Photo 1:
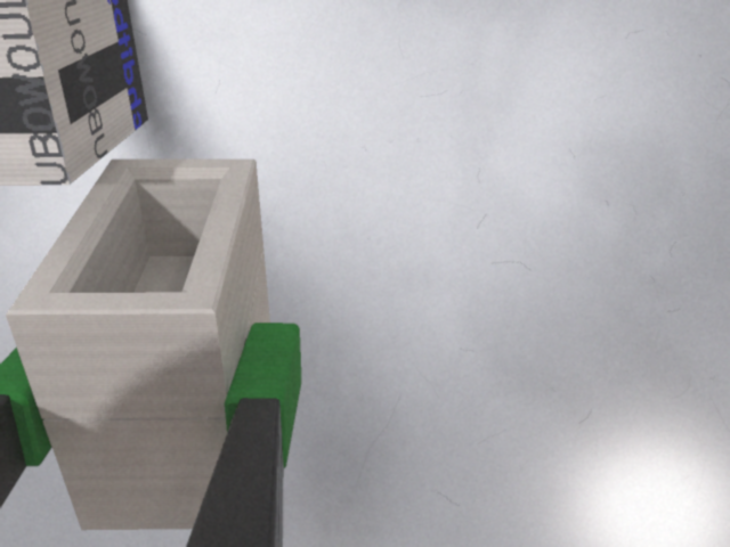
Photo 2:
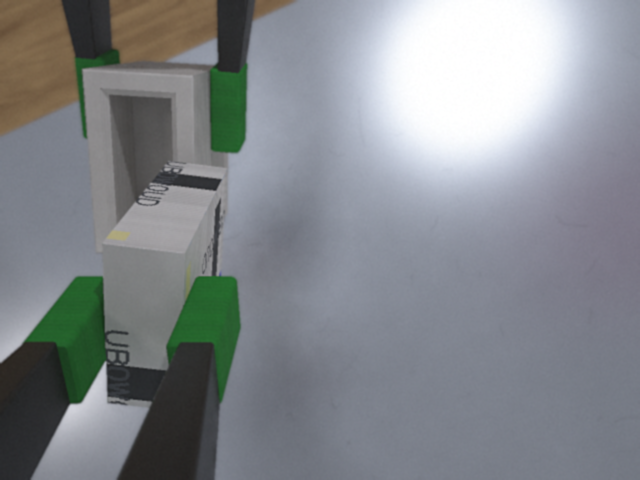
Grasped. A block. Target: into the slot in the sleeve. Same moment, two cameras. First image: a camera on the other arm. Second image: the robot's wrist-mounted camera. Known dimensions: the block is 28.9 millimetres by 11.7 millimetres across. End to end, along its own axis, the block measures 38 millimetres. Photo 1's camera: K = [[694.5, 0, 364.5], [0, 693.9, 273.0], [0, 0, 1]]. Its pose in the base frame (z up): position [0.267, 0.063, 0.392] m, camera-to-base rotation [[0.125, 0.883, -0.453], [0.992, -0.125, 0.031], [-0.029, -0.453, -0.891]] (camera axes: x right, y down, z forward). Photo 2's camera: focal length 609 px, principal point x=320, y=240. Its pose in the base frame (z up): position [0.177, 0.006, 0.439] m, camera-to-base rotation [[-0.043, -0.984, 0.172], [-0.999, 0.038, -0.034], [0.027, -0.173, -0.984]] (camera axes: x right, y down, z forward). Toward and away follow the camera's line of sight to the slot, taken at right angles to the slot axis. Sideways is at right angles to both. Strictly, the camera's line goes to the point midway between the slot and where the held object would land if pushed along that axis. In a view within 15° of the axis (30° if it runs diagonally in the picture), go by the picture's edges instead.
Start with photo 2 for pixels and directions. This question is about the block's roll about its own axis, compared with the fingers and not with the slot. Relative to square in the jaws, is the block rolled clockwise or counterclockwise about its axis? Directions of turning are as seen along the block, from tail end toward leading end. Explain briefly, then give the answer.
Across its leading end, its midline runs from x=167, y=226 to x=223, y=233
Square in the fingers, that would run from x=167, y=230 to x=223, y=230
So it's rolled about 8° clockwise
Final answer: Clockwise
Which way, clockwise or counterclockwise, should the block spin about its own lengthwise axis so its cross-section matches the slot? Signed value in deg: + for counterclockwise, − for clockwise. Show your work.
Across its leading end, its midline runs from x=167, y=226 to x=223, y=233
Matched to the slot, that would run from x=167, y=228 to x=223, y=231
So it's rolled about 4° clockwise
Final answer: 4
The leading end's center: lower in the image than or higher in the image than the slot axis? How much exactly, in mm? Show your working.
Leading end at x=195, y=230, slot at x=141, y=169
Gap along the axis ≈ 5.4 mm
Pushed straight in, it lands at x=201, y=222
Its miss has a component of 52.4 px toward the bottom of the picture
Scale that way ≈ 4.53 px/mm
Offset = 52.4 / 4.53 = 11.6 mm
Final answer: Lower, 11.6 mm
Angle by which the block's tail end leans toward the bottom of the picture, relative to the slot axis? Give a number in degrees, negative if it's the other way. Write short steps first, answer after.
Leading end at x=195, y=230
30 mm back along its center line: x=157, y=304
If it were straight, that would be at x=150, y=287
The difference has a component of 17.7 px toward the bottom of the picture
At about 5.64 px/mm, that's 17.7 / 5.64 = 3.1 mm
Its tail end leans asin(3.1 / 30) = 6° that way, so its leading end points toward the top of the picture
Final answer: 6
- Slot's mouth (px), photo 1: x=153, y=220
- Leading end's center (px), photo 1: x=73, y=148
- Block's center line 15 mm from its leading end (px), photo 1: x=47, y=37
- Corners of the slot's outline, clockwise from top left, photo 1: x=133, y=171, x=220, y=171, x=179, y=285, x=64, y=286
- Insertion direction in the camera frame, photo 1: [-0.01, 0.83, 0.56]
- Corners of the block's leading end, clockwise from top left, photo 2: x=168, y=160, x=227, y=168, x=219, y=293, x=166, y=286
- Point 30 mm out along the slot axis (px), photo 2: x=82, y=208
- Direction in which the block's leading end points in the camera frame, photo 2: [0.02, -0.42, 0.91]
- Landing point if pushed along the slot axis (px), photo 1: x=82, y=183
